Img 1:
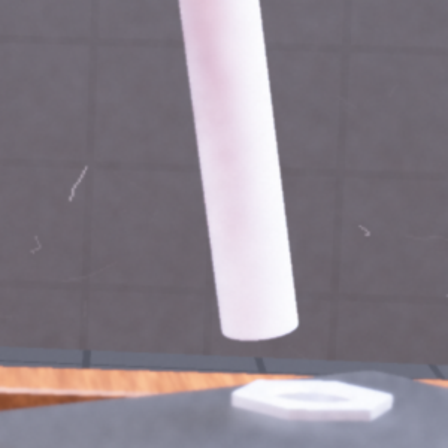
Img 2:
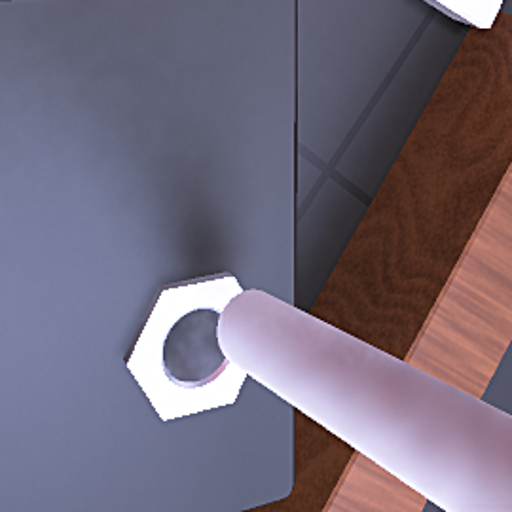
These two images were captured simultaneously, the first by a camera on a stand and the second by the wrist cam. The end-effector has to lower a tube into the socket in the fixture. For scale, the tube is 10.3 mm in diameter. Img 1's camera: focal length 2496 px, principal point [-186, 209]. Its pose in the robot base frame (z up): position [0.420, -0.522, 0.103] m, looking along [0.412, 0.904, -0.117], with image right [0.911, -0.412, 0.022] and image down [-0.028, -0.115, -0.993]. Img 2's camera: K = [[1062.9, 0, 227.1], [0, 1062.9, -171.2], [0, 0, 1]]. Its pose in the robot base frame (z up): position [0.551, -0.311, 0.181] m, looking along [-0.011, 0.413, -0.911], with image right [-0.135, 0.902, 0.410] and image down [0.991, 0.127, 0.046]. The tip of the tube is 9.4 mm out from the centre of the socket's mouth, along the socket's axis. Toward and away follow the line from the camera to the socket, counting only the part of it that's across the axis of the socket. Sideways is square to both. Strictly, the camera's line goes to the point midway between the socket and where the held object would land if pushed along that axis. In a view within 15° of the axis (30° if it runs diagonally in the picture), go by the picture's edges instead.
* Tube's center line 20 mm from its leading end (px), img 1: [242, 189]
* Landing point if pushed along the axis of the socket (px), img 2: [223, 298]

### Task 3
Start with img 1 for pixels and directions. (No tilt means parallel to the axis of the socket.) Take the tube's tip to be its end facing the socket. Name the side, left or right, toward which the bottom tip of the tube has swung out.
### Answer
right

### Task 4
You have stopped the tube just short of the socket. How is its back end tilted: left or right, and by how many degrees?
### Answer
Left, 9°

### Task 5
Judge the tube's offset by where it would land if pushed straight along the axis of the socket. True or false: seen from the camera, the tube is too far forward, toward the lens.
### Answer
True

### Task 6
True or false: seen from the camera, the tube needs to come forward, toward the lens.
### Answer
False
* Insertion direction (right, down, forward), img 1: [-0.02, 0.99, 0.12]
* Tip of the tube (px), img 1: [259, 327]
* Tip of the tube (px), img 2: [250, 328]
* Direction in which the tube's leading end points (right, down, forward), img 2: [-0.39, 0.18, 0.90]

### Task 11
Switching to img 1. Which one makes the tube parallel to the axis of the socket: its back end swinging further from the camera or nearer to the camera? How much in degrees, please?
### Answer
10° further

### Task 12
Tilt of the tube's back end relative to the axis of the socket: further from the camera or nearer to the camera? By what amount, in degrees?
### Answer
10° nearer
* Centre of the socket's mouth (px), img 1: [312, 394]
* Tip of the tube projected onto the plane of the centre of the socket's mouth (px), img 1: [256, 393]
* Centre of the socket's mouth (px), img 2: [198, 347]
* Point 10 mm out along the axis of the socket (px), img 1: [315, 323]
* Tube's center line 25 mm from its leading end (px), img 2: [334, 377]

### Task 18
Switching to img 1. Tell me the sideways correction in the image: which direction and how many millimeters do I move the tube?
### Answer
Right, 8 mm

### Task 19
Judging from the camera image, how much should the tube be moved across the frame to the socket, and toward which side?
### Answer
8 mm toward the right
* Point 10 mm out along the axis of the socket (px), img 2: [226, 382]
